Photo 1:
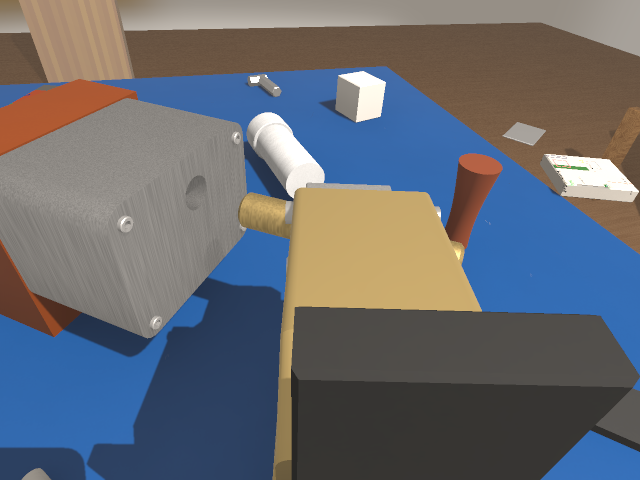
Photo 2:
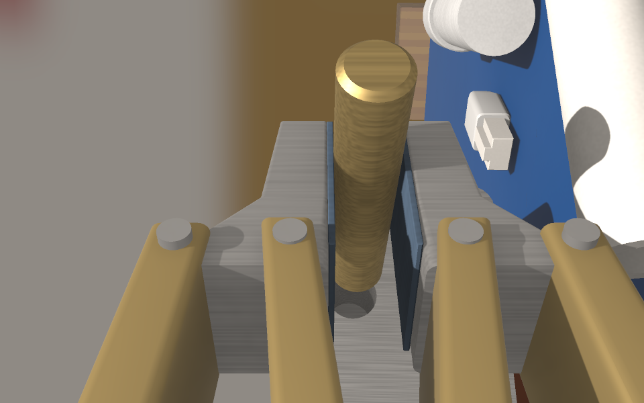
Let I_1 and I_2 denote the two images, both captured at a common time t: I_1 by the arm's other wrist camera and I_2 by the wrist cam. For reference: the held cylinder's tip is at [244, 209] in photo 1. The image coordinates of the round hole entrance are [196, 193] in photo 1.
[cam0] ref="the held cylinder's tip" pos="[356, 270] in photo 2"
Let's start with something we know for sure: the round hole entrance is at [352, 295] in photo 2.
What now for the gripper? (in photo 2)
Tilt the held cylinder's rear end 2° towards the camera, pivoting on its leading end. Move the held cylinder 1.0 mm away from the camera. Then guide it straight in.
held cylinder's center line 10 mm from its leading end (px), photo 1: [274, 216]
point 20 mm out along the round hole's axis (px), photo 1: [252, 208]
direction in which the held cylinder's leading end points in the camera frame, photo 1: [-0.94, -0.25, 0.23]
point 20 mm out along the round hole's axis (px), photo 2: [356, 261]
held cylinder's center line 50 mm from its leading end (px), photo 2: [370, 129]
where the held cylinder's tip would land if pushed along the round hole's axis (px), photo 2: [352, 299]
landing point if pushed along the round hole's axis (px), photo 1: [194, 194]
